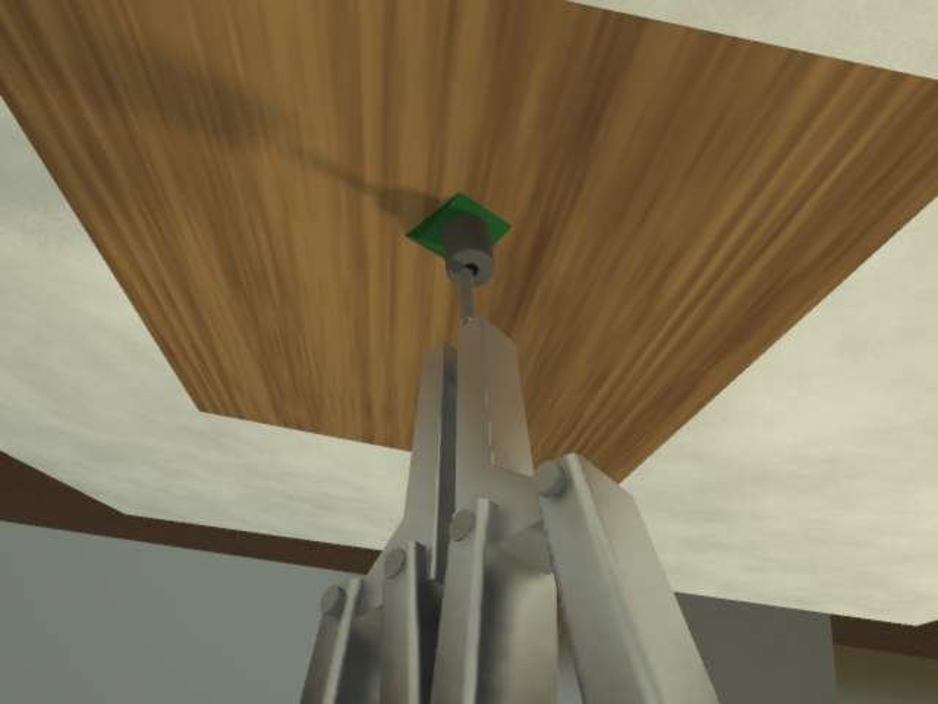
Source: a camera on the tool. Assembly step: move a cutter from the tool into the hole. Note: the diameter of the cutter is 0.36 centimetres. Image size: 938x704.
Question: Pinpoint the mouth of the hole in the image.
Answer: [470, 270]
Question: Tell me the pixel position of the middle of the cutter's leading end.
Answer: [465, 273]
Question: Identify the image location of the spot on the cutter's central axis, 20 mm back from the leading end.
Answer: [467, 313]
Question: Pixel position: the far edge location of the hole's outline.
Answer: [471, 276]
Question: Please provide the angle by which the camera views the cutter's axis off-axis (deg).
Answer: 27 degrees
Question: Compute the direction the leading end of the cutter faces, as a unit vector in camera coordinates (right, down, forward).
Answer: [-0.02, -0.55, 0.83]
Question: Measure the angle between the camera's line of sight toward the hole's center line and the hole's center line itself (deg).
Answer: 38 degrees
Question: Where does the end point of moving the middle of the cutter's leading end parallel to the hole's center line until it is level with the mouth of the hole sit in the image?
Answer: [465, 269]
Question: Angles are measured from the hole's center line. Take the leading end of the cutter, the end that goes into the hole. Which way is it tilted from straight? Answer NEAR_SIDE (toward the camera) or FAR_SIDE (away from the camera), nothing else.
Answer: FAR_SIDE
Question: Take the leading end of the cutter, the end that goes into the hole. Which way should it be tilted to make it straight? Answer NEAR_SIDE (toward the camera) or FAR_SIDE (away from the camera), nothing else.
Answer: NEAR_SIDE
